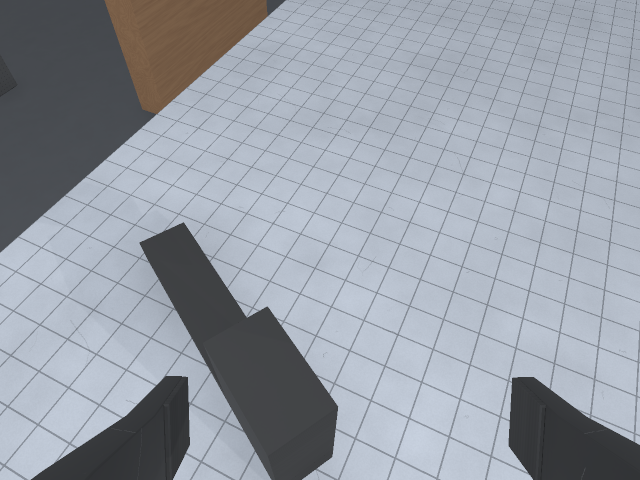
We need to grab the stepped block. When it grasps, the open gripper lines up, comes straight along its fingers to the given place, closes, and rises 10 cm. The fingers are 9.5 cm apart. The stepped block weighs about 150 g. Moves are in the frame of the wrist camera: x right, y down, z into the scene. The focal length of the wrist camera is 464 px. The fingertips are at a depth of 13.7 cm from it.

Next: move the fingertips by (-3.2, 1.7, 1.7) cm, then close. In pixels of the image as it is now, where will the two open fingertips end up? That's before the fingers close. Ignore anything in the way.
(106, 442) and (391, 442)

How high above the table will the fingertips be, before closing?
8.0 cm

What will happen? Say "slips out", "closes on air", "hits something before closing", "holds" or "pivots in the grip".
closes on air
